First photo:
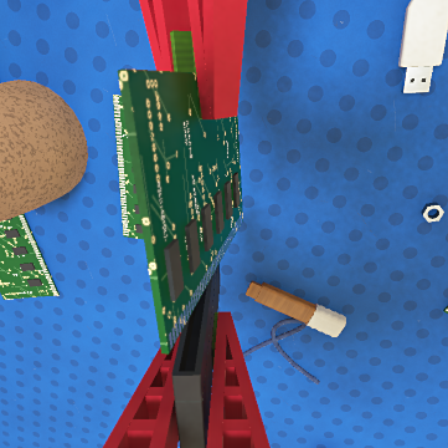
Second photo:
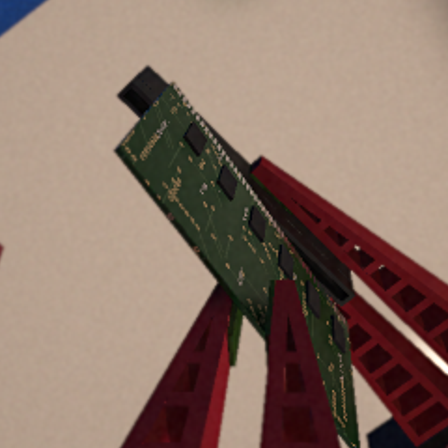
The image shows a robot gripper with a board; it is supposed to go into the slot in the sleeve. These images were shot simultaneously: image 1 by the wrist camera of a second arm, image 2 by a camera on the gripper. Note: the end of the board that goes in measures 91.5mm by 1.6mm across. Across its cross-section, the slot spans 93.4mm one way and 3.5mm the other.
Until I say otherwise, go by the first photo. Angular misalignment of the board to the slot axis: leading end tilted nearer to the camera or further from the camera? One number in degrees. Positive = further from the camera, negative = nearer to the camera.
-0.3
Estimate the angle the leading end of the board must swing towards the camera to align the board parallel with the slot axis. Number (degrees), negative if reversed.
-0.3
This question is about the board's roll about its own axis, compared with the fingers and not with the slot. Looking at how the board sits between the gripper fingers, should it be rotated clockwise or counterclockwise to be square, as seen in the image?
Clockwise
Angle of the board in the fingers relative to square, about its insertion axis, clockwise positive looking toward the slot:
-31.1°
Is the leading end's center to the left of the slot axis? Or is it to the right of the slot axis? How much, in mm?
Right, 4.4 mm
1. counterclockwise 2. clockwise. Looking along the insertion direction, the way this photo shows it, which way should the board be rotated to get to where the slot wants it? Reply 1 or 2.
1
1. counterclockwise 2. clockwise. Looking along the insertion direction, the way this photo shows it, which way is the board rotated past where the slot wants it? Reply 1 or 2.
2
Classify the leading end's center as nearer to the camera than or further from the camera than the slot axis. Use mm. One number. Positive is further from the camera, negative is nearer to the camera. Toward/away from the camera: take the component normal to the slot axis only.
-5.2
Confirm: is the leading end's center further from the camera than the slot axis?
No
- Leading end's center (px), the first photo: (215, 266)
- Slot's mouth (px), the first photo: (202, 280)
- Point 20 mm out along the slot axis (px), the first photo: (198, 220)
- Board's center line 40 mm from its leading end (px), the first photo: (203, 128)
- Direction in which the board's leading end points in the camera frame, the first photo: [0.08, 0.91, 0.40]
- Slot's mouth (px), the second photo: (244, 202)
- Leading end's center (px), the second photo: (265, 212)
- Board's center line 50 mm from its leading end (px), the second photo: (252, 310)
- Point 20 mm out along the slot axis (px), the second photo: (239, 231)
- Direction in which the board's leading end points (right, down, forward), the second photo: [0.04, -0.42, 0.91]
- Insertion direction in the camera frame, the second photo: [0.01, -0.40, 0.92]
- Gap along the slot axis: 6.9 mm
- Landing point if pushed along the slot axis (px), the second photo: (266, 203)
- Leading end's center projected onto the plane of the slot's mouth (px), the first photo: (216, 286)
